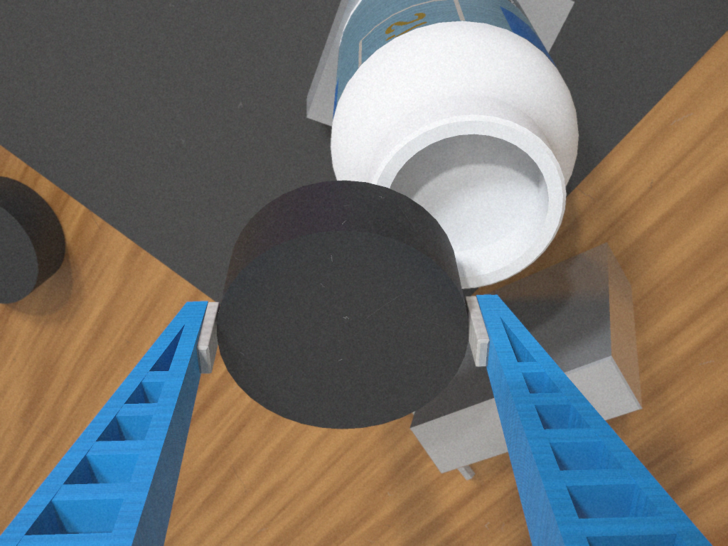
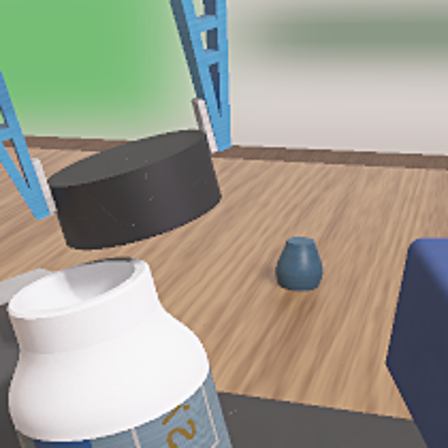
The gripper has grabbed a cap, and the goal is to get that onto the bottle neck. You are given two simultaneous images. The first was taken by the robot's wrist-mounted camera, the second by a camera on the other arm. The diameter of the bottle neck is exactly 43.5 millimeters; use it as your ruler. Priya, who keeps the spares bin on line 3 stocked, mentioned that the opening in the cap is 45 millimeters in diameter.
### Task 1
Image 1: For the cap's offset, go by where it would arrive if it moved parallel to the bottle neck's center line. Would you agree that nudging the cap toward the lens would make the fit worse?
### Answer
No
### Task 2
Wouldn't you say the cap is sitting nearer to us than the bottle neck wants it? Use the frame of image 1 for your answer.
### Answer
No
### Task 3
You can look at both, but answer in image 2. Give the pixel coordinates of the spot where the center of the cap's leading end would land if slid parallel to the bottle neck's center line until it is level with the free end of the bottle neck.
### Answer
(150, 246)
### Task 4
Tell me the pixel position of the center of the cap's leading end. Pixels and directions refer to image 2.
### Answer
(143, 218)
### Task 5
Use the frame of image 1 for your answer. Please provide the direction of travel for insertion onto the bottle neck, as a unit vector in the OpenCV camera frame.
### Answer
[0.00, -0.56, 0.83]
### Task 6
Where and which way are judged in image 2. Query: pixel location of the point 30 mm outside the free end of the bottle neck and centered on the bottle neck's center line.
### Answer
(46, 187)
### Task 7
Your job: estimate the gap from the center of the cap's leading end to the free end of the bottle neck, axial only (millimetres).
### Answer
9
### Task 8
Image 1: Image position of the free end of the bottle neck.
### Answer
(466, 209)
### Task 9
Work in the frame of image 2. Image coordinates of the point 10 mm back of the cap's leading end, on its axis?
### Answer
(133, 188)
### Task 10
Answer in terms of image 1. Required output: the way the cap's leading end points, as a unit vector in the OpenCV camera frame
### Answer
[-0.02, -0.56, 0.83]
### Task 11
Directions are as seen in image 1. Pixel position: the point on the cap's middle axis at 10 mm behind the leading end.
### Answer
(343, 308)
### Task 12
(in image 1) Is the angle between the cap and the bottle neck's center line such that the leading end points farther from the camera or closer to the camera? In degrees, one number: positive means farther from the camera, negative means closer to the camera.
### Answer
0
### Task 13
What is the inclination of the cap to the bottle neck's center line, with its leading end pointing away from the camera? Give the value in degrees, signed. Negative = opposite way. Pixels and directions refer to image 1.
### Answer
0
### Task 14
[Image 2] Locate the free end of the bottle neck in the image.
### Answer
(76, 284)
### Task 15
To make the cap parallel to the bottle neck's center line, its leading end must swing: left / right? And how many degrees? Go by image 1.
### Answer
1° right
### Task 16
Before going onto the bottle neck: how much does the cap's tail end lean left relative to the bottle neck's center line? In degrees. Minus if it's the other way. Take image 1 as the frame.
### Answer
-1
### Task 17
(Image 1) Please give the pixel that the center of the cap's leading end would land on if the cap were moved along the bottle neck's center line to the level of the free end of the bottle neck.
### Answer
(344, 259)
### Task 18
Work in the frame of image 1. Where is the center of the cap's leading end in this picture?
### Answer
(343, 281)
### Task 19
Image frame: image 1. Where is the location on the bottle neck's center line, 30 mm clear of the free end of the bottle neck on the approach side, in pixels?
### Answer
(483, 287)
